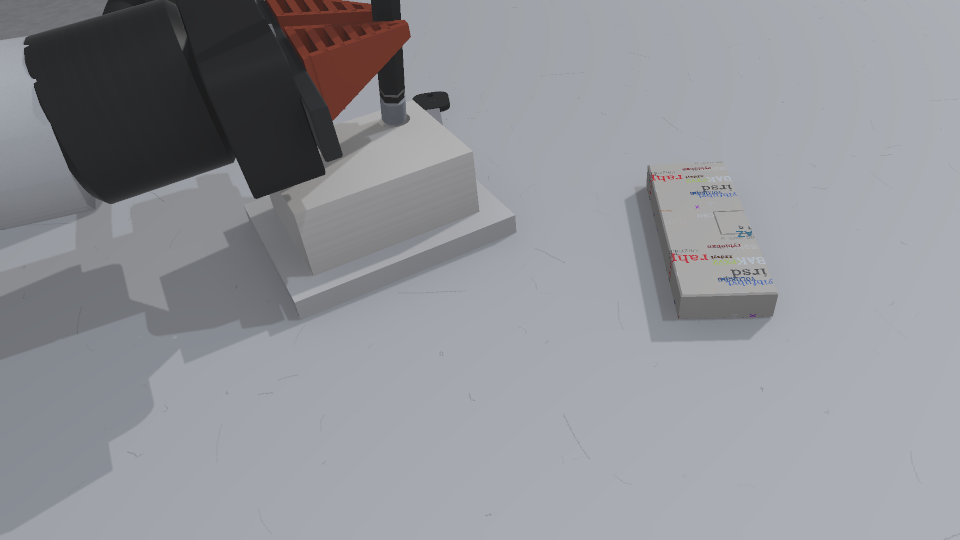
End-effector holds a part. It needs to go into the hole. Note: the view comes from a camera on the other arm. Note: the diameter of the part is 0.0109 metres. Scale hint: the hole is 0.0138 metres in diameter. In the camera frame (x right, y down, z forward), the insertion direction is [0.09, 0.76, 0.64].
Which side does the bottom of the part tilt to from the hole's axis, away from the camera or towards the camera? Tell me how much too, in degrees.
Away, 16°
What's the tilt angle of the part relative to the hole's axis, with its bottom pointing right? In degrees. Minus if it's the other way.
-5
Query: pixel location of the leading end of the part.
(394, 118)
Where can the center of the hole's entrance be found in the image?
(394, 120)
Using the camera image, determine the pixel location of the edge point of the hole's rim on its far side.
(393, 113)
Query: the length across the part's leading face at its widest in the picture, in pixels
20 px
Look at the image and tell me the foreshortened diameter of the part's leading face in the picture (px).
14 px
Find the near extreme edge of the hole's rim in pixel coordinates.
(396, 127)
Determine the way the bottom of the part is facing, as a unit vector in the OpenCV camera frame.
[-0.04, 0.58, 0.81]
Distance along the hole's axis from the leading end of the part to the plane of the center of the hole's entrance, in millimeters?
1.4 mm
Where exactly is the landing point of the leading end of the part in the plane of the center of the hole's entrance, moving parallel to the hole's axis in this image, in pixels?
(394, 121)
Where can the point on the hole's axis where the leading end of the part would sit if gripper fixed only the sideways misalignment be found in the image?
(394, 117)
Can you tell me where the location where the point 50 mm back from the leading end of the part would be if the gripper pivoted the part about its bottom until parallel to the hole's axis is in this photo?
(372, 2)
